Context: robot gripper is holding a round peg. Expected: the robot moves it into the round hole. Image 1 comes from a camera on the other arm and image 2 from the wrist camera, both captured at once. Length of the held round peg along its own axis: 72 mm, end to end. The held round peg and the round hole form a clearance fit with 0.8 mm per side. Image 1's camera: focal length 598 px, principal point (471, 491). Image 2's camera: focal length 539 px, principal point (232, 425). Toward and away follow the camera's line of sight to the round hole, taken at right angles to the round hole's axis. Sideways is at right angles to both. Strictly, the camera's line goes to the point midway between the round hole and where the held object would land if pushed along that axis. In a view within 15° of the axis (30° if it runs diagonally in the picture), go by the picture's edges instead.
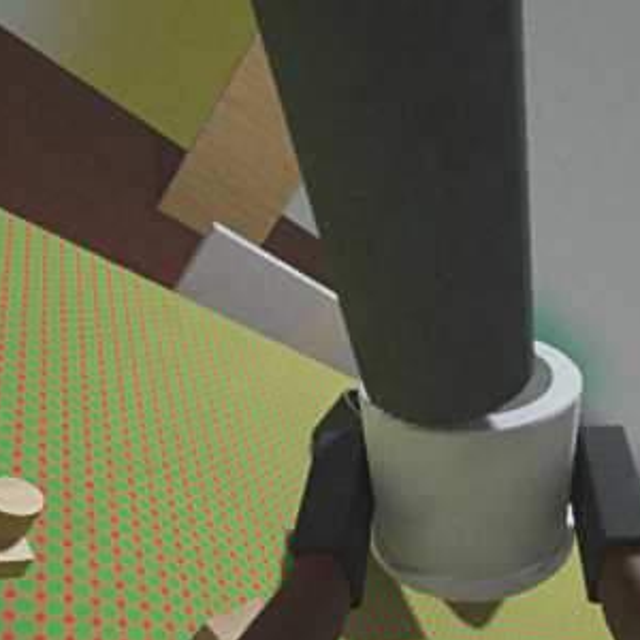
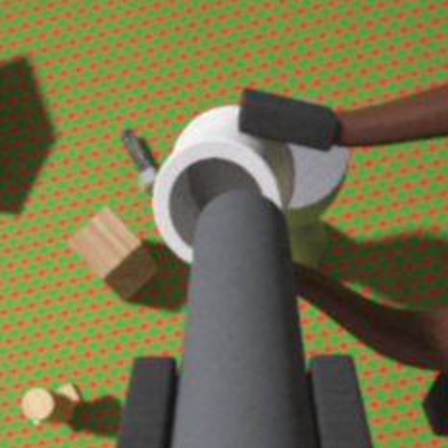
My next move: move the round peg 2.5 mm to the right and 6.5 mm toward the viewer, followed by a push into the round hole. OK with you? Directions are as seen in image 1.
No. That move goes the wrong way. Tilt the round peg's tail end 5° to the right and 9° away from the viewer, pivoting on its tip. Move the round peg 2.5 mm to the right and 6.5 mm away from the viewer. Then guide it straight in.
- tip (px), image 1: (449, 375)
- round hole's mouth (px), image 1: (469, 374)
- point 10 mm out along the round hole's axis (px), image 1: (467, 298)
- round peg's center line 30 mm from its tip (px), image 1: (400, 74)
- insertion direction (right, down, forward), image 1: [0.02, 0.79, 0.61]
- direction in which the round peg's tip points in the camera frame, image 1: [0.11, 0.69, 0.72]
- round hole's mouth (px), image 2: (216, 210)
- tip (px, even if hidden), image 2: (241, 233)
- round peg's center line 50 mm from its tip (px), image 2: (242, 389)
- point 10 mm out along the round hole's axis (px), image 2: (209, 227)
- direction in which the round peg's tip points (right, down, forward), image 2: [0.01, -0.73, 0.68]
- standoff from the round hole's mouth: 3.2 mm
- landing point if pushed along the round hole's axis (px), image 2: (243, 228)
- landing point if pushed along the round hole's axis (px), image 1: (450, 399)

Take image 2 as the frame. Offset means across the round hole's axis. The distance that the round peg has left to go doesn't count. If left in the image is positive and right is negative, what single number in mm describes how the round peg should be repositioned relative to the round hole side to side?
+6.9 mm

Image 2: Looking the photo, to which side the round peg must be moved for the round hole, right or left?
Left

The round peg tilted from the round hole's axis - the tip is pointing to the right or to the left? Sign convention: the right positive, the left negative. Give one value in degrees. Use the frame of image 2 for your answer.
-10

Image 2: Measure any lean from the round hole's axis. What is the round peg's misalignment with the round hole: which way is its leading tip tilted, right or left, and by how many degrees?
Left, 10 degrees
